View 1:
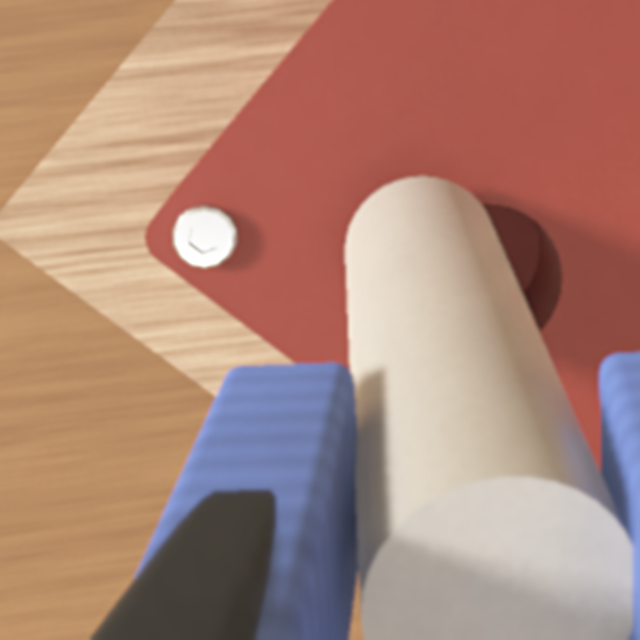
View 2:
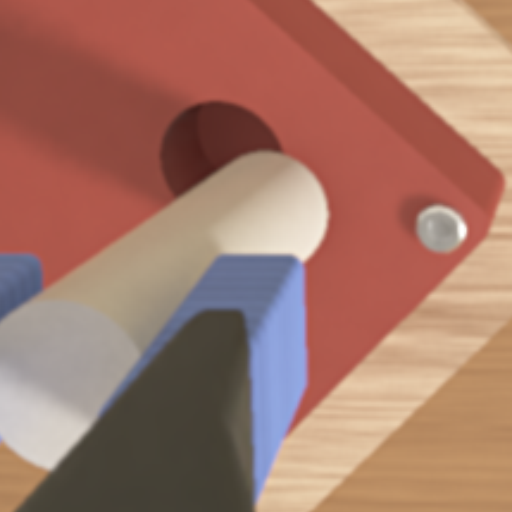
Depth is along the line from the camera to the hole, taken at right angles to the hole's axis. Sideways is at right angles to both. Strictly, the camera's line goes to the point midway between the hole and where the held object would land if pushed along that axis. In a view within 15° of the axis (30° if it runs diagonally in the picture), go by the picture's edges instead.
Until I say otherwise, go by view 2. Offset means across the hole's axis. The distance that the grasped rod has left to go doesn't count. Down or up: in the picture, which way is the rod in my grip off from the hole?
down
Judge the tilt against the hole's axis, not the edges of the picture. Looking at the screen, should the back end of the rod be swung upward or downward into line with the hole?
downward
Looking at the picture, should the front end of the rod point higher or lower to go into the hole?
higher
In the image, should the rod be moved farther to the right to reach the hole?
No
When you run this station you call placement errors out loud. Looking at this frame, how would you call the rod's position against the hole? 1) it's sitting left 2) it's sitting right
2
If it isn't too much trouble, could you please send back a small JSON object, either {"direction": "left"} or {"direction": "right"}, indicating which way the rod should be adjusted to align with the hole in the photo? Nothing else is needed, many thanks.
{"direction": "left"}
